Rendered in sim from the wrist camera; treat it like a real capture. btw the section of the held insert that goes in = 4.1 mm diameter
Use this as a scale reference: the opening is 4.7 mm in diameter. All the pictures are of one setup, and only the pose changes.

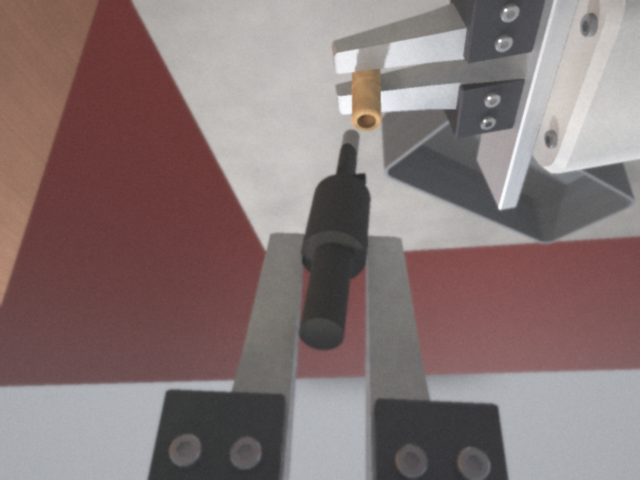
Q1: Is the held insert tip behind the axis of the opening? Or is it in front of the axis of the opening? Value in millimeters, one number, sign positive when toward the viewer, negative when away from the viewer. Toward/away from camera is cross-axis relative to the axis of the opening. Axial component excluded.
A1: -1.6
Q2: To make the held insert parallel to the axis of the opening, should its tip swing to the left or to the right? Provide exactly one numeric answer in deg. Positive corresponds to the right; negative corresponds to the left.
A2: -3.2
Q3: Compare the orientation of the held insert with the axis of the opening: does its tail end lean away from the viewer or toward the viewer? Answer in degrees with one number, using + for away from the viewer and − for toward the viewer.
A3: -18.3
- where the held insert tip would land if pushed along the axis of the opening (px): (351, 126)
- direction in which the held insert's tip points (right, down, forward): [0.12, -0.60, 0.79]

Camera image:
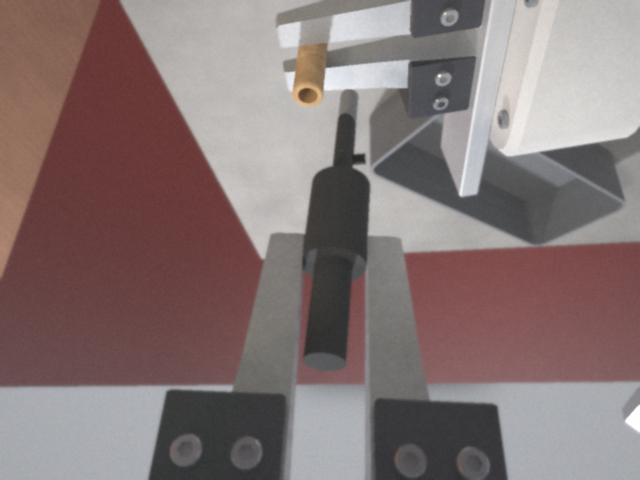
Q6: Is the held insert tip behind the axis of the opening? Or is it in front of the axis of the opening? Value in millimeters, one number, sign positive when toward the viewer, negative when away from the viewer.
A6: +3.7
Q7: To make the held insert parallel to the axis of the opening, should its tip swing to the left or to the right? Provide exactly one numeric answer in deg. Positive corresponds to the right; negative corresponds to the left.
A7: -1.8
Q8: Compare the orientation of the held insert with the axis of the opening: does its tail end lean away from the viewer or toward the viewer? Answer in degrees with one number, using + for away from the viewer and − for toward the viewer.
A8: -1.0
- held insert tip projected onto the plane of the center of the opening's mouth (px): (349, 86)
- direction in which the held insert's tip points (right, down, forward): [0.10, -0.80, 0.59]
